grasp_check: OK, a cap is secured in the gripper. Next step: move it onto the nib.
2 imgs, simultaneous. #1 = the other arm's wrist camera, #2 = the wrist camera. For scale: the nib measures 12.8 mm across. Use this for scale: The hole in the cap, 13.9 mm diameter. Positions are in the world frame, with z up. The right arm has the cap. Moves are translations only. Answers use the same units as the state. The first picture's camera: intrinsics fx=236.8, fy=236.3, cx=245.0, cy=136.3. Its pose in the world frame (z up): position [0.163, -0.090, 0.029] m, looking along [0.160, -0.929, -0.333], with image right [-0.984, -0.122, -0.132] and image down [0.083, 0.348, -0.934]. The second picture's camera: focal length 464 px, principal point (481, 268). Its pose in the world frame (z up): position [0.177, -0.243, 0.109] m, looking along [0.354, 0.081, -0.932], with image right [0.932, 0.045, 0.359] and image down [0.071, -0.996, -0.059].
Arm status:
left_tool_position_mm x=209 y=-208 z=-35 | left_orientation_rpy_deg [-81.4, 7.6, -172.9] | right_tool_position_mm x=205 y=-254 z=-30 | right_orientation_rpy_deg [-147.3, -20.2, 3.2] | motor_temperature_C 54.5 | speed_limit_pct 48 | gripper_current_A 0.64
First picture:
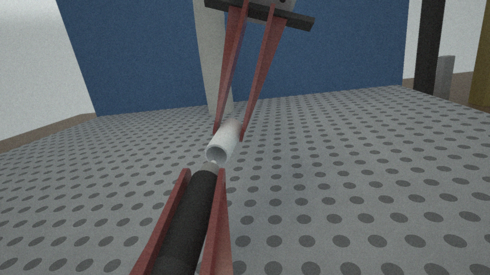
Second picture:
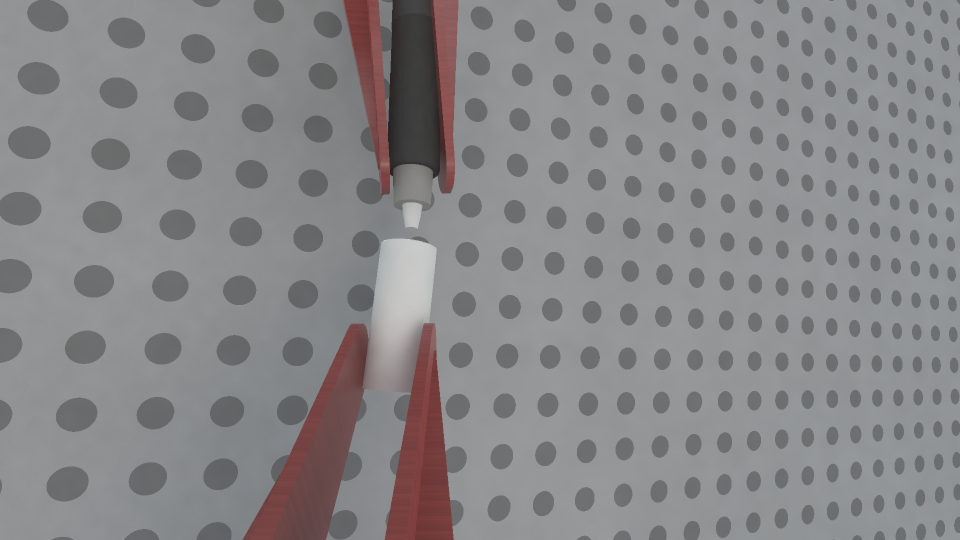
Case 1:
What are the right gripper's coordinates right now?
x=205 y=-254 z=-30
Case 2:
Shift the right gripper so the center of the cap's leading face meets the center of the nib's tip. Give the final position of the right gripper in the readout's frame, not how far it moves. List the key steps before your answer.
Now at x=205 y=-254 z=-30
Move by x=1 y=6 z=-2
x: 205 + 1 = 206
y: -254 + 6 = -248
z: -30 - 2 = -32
Final answer: x=206 y=-248 z=-32
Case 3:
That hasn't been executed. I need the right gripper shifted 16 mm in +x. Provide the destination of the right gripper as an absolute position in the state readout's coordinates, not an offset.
x=221 y=-254 z=-30
